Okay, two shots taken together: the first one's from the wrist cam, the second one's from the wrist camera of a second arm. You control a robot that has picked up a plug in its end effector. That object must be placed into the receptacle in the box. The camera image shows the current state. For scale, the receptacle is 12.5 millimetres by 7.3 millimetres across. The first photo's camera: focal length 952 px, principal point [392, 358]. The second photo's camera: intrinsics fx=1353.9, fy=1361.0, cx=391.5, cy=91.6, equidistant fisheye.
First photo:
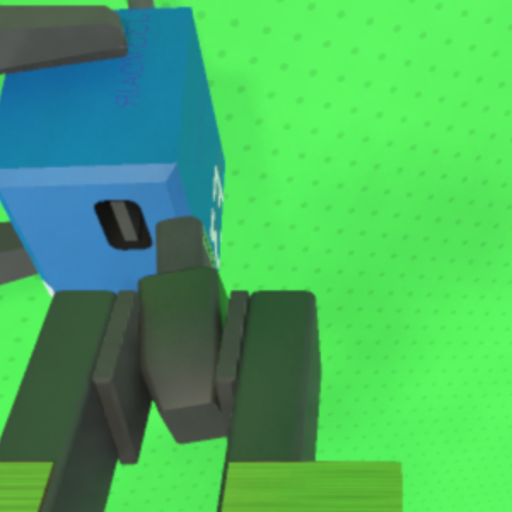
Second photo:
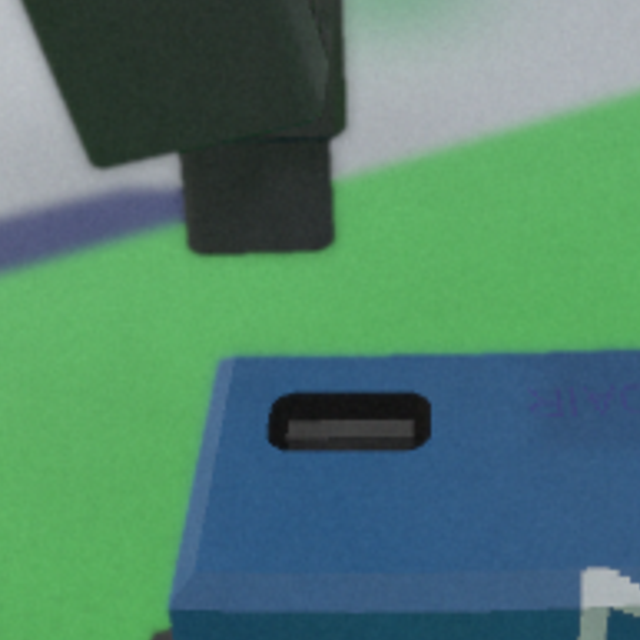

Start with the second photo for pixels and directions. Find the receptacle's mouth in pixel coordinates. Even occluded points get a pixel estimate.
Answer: [349, 421]
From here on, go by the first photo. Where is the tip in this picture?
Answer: [185, 242]
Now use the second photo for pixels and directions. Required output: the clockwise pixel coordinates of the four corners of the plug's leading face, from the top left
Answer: [192, 223], [335, 217], [336, 253], [184, 259]
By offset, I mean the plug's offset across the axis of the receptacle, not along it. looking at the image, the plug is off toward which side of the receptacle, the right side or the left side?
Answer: the left side
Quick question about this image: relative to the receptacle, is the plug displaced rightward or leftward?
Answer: It's displaced leftward.
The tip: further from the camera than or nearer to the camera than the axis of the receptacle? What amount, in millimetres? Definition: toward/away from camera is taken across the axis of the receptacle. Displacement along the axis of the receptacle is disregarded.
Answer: 12.4 mm further
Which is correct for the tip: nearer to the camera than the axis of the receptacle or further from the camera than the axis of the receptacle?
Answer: further
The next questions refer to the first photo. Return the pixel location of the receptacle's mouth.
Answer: [124, 225]
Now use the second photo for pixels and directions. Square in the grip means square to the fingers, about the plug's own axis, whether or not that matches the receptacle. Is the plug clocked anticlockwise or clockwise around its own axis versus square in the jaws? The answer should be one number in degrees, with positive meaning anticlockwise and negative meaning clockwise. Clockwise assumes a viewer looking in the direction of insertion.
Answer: 4
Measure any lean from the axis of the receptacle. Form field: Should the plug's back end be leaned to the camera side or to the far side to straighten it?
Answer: The back end should be leaned 6° to the camera side.
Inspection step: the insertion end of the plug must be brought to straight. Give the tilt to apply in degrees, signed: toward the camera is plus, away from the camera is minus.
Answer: -6°
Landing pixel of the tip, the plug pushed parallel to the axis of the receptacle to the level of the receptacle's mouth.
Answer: [271, 332]
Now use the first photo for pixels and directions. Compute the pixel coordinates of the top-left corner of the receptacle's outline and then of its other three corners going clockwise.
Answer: [89, 200], [138, 198], [155, 249], [110, 251]
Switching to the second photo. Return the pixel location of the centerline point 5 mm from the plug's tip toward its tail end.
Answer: [257, 180]
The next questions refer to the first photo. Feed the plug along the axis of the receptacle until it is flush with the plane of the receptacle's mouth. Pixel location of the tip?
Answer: [190, 193]
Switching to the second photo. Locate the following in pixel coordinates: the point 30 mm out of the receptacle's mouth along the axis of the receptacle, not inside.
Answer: [327, 62]
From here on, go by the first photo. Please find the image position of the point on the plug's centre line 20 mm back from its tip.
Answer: [192, 358]
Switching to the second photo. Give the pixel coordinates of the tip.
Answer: [261, 238]
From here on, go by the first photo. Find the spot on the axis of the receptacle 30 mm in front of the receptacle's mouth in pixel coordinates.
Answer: [102, 392]
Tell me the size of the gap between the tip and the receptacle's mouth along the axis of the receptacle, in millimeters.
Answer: 9.3
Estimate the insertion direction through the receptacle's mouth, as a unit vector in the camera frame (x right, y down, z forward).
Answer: [-0.04, -0.86, 0.51]
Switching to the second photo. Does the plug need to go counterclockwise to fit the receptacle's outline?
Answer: No
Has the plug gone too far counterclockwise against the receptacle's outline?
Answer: Yes
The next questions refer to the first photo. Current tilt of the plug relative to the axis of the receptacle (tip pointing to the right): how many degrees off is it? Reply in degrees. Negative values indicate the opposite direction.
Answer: -6
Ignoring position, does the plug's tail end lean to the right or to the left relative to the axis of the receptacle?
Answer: right
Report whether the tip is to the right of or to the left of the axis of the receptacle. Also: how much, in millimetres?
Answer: 9.3 mm right
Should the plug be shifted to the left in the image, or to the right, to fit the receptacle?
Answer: It should be shifted to the left.
